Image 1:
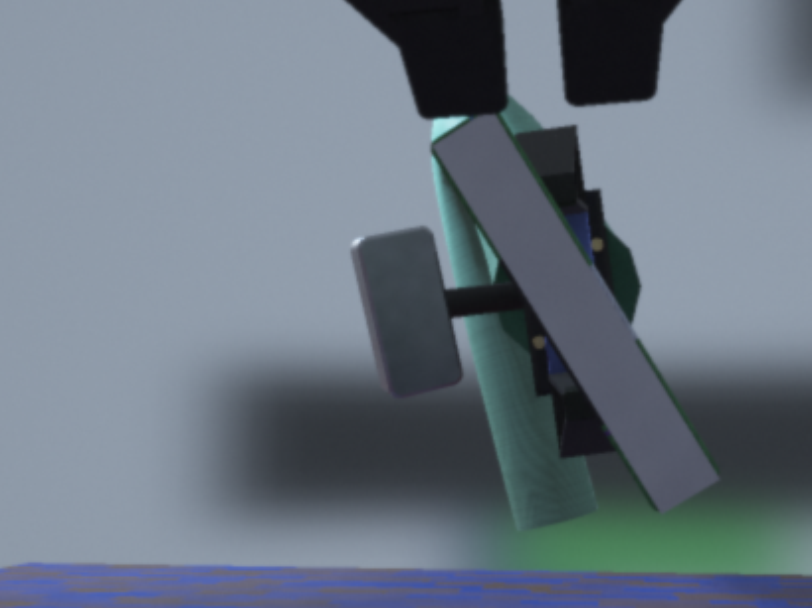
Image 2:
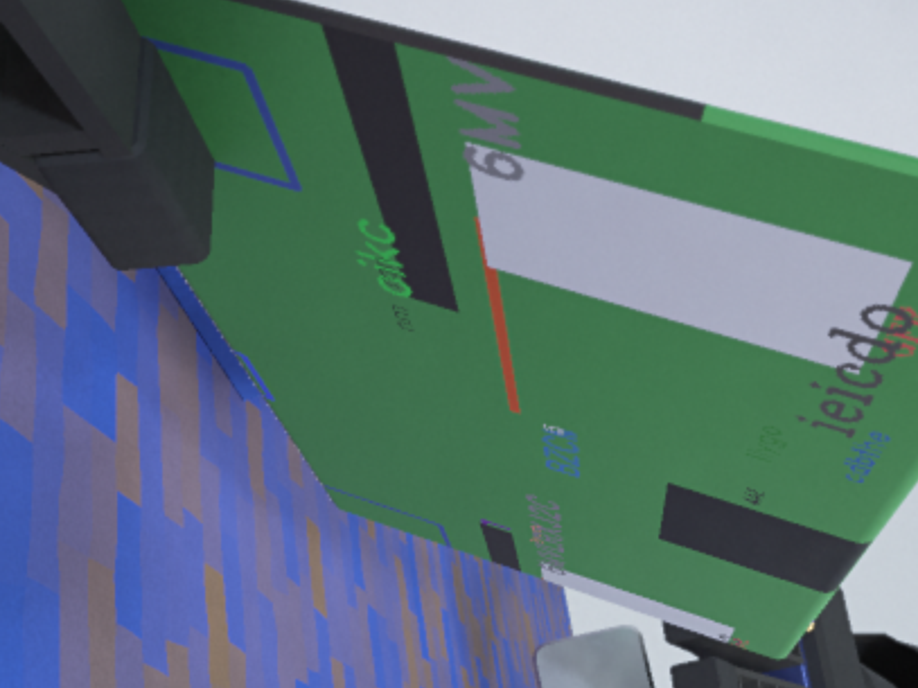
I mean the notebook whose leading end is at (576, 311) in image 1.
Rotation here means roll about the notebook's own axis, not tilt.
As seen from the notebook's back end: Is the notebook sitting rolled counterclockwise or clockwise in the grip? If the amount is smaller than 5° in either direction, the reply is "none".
Clockwise
